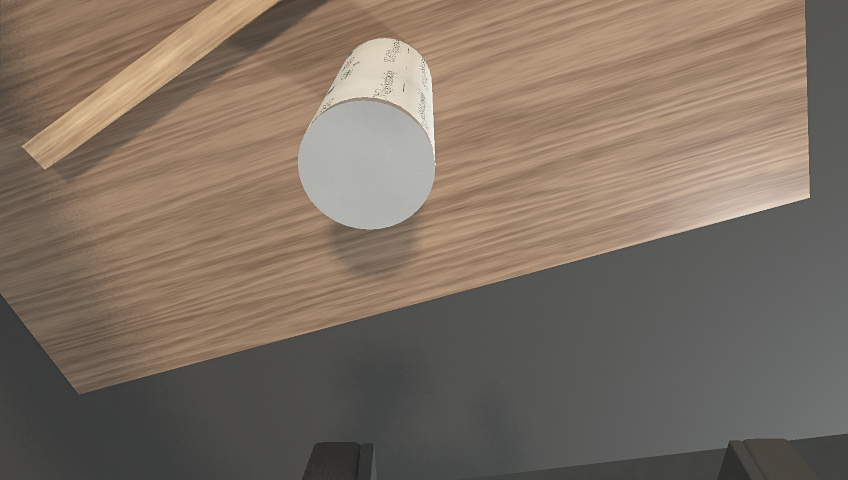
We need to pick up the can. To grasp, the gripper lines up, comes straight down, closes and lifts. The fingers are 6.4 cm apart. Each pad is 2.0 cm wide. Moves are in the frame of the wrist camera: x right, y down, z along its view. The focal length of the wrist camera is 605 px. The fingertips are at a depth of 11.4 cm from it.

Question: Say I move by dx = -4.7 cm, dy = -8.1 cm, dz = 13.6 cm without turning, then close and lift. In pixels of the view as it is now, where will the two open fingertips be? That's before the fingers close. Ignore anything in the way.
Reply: [289, 154] and [444, 153]

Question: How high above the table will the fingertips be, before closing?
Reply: 11.6 cm

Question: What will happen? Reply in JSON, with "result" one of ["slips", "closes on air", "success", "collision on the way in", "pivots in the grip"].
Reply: {"result": "success"}

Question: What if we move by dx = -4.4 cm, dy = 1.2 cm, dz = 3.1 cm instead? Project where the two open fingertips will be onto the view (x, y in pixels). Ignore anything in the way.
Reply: [205, 477] and [472, 475]

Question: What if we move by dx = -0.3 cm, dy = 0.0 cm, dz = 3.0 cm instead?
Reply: [373, 429] and [642, 427]

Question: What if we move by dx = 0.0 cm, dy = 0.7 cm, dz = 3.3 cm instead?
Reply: [387, 452] and [650, 450]
